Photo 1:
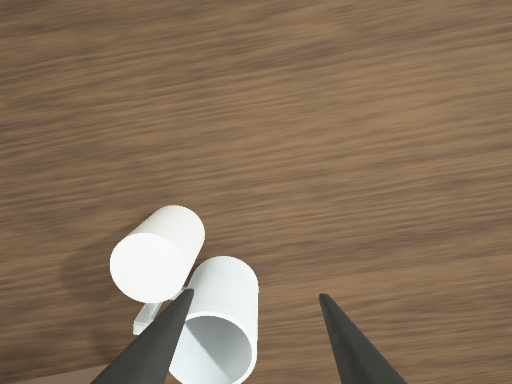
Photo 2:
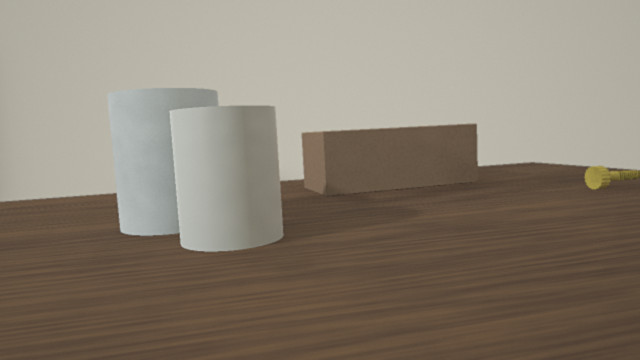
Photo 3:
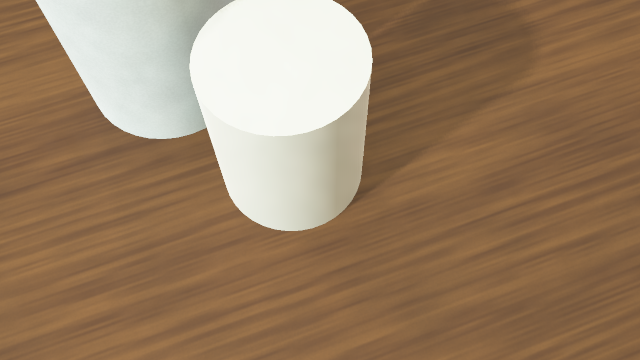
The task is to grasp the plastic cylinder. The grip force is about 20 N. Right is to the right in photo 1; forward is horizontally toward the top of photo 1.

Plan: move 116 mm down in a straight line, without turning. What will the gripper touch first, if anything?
Nothing
